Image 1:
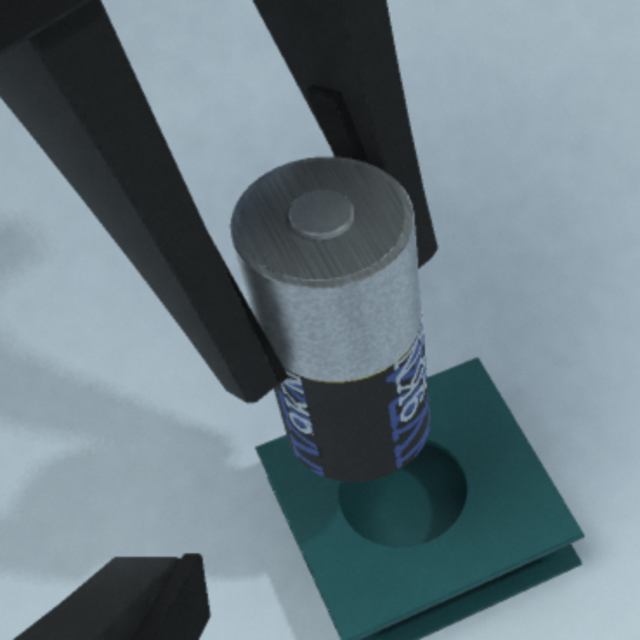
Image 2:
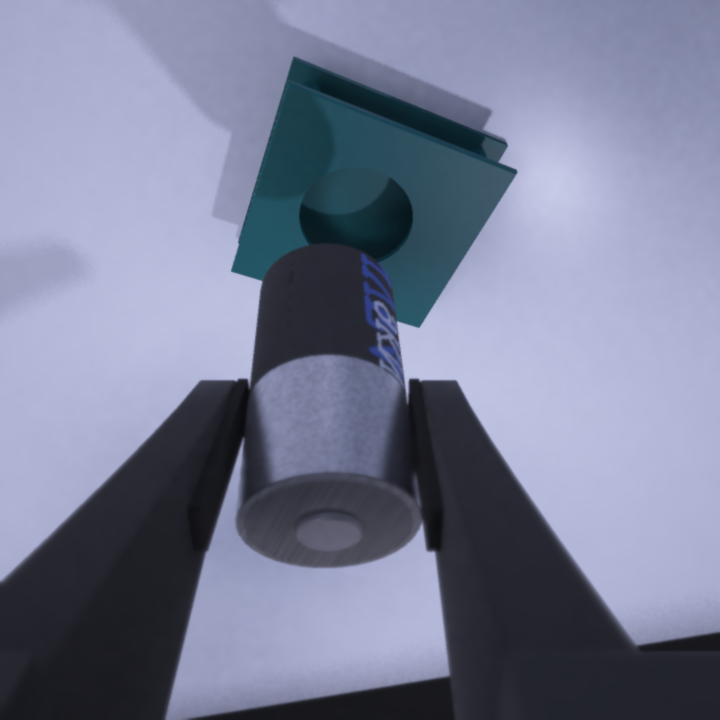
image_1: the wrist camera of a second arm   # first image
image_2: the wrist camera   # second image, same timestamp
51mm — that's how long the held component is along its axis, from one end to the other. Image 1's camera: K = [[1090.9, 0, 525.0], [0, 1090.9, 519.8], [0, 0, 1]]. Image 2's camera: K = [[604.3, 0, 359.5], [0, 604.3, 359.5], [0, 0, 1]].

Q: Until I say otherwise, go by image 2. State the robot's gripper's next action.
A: Tilt the held component's back end 2.6 deg left, pivoting on its tip. Move the held component 5.7 mm right and 1.3 mm away from the camera. Then slide it straight in.
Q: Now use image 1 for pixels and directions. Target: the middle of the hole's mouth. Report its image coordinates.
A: (403, 490)
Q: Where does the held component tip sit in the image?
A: (358, 422)
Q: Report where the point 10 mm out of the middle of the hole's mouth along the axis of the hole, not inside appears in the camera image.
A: (398, 465)
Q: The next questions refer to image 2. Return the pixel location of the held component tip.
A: (326, 297)
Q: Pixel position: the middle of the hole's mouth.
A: (356, 220)
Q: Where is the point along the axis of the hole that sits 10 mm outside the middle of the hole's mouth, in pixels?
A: (355, 245)
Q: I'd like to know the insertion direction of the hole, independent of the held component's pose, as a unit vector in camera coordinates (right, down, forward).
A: [0.00, -0.72, 0.70]
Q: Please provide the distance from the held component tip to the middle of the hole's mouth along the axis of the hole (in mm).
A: 30.0 mm
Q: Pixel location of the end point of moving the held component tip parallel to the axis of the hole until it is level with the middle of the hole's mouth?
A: (331, 214)
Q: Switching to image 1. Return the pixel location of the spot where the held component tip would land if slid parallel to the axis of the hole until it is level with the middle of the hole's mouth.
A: (378, 503)
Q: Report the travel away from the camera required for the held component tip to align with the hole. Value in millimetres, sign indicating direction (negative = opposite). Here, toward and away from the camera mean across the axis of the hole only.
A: 1.8
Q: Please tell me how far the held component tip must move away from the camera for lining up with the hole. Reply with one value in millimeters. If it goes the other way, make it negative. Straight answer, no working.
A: 1.8
